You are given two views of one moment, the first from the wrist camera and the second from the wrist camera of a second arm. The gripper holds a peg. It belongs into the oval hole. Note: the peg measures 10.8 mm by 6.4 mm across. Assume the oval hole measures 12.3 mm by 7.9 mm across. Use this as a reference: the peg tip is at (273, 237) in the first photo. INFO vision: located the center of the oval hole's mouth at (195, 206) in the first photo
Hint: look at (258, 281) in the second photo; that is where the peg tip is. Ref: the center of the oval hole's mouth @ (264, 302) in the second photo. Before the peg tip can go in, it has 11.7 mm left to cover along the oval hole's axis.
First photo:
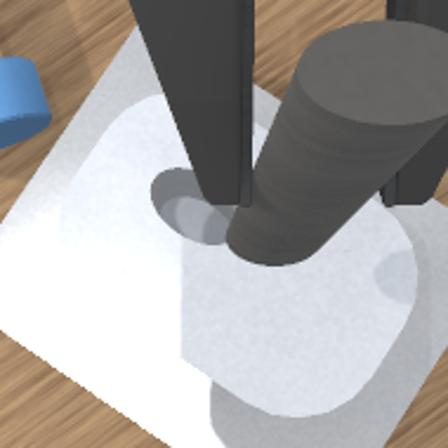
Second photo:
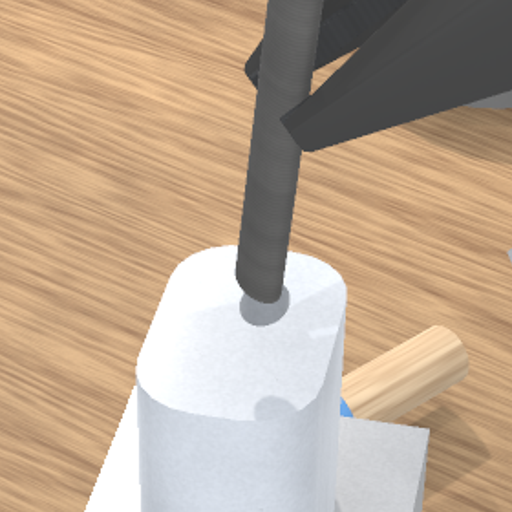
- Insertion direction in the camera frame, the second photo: [-0.02, 0.78, 0.63]

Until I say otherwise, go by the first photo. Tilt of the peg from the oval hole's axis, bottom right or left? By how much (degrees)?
3 degrees left
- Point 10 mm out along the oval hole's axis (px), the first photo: (195, 196)

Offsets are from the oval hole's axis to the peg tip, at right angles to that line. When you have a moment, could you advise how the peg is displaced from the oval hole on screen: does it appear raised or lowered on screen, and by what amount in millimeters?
Lowered, 5 mm

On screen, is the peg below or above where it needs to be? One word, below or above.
below

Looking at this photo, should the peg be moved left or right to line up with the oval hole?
It should be moved left.

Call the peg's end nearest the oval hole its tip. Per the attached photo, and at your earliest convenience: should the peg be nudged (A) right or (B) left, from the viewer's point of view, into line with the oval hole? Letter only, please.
B
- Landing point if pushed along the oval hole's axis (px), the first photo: (268, 245)
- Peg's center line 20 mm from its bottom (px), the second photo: (272, 174)
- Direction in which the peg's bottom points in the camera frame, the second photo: [-0.11, 0.76, 0.64]

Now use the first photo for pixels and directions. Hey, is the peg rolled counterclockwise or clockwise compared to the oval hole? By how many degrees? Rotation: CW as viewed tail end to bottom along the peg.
33 degrees counterclockwise

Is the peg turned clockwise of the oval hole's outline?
No.
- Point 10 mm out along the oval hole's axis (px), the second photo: (265, 252)

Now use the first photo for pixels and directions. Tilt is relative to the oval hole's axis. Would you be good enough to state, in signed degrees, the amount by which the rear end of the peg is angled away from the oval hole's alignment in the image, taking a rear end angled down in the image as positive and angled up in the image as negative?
-4°
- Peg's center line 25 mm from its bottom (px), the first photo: (303, 194)
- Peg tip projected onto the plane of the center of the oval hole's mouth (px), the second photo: (257, 341)

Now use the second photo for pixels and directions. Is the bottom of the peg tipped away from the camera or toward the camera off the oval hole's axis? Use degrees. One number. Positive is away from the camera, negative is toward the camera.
+1

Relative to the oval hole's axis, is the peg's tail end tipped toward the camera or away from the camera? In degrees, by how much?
1 degree toward
